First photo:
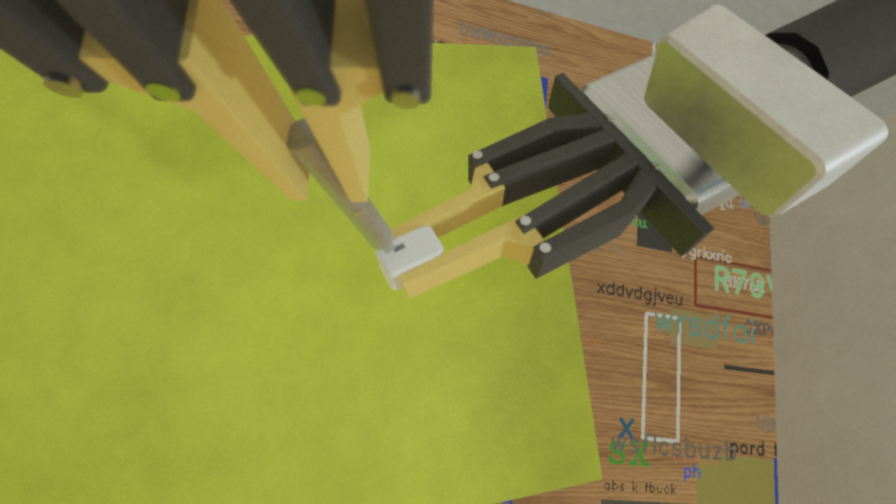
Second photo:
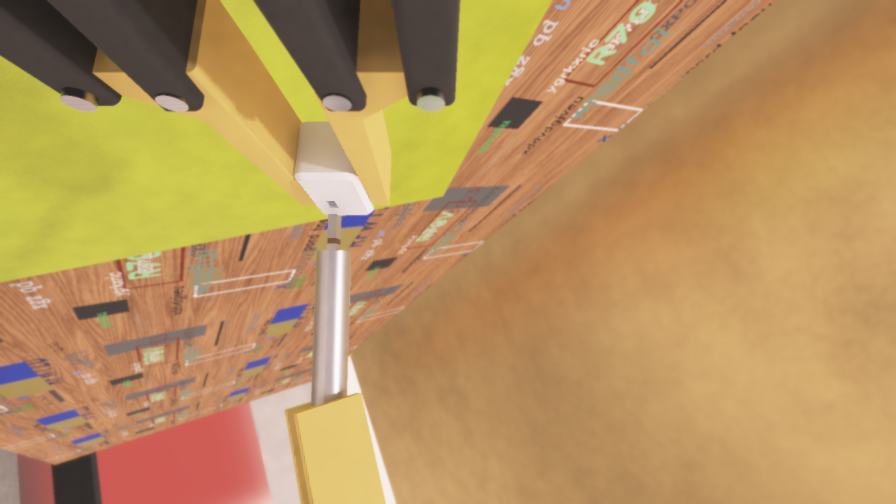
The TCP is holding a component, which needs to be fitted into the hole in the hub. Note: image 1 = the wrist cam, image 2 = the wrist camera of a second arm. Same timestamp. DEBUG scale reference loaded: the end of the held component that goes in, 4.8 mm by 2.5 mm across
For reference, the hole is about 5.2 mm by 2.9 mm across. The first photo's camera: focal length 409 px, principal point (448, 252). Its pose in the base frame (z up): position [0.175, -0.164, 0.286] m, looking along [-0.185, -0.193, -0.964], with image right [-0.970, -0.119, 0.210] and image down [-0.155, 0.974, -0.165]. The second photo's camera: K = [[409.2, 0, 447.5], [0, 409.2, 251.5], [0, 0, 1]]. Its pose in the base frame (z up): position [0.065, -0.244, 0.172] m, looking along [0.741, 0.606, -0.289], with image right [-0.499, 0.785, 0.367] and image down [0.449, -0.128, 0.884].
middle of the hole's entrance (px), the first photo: (399, 247)
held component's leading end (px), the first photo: (389, 249)
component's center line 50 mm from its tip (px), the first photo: (341, 185)
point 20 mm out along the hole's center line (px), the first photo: (394, 222)
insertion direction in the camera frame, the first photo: [-0.02, 0.47, 0.88]
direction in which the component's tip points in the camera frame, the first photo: [0.17, 0.39, 0.91]
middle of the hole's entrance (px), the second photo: (331, 204)
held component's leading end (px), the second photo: (334, 215)
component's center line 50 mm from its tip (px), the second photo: (329, 388)
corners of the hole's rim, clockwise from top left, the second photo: (323, 200), (334, 200), (339, 208), (329, 208)
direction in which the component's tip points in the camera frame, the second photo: [0.01, -1.00, 0.08]
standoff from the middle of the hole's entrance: 2 mm
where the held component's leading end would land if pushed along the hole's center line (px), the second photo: (335, 209)
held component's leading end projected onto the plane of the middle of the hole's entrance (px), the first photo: (390, 251)

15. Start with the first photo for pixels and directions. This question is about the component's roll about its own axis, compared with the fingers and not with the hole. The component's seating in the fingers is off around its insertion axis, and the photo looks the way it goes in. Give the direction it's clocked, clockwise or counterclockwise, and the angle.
counterclockwise, 29°

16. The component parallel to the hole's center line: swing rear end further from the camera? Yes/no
yes

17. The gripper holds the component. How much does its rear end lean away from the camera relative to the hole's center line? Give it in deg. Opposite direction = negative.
-2

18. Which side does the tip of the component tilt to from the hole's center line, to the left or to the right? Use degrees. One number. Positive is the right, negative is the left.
+12

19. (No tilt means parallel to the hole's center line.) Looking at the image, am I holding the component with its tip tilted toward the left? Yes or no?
No

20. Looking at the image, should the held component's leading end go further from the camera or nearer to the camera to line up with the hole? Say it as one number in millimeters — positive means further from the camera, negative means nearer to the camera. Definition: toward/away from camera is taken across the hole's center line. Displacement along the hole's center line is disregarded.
+1

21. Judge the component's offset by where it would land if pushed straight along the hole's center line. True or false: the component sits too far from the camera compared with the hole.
False

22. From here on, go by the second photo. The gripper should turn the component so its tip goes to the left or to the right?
So the tip goes to the right.

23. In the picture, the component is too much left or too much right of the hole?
Too much right

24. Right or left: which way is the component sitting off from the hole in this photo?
right

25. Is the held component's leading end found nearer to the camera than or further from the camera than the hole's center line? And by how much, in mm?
further, 4 mm

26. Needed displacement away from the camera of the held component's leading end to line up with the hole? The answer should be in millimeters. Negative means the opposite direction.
-4
